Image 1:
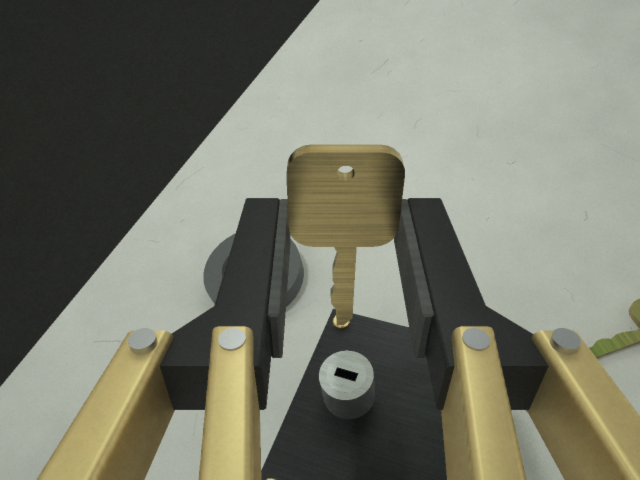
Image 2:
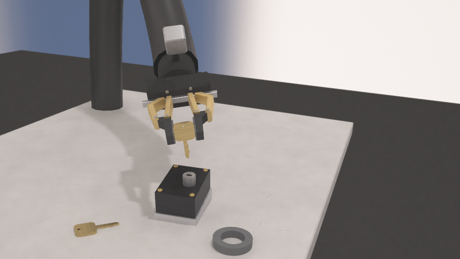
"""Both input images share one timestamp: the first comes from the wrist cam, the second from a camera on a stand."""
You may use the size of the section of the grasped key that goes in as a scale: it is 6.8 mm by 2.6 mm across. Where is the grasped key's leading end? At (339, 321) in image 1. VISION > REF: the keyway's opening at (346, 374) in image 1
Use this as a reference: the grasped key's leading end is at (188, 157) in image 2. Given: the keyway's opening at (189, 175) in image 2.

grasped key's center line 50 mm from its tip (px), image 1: (345, 170)
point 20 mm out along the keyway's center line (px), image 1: (340, 340)
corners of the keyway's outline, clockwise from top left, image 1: (337, 367), (358, 373), (355, 381), (333, 375)
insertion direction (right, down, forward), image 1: [0.11, 0.69, 0.71]
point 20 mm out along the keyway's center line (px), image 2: (188, 162)
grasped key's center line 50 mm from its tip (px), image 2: (183, 126)
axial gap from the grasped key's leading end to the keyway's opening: 27.7 mm
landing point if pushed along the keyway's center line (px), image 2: (188, 175)
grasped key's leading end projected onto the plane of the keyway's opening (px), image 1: (347, 371)
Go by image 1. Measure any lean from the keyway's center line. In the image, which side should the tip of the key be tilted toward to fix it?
Right
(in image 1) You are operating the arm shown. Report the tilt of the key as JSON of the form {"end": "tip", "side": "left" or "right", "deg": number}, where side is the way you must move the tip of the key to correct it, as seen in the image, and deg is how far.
{"end": "tip", "side": "right", "deg": 7}
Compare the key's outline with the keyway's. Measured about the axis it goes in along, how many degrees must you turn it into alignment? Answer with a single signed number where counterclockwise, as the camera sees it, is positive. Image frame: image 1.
-22 degrees
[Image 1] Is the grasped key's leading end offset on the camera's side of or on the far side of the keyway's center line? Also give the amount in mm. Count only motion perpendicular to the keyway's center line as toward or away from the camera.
far side, 1.1 mm
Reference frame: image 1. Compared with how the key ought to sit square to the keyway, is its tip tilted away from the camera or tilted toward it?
Toward it
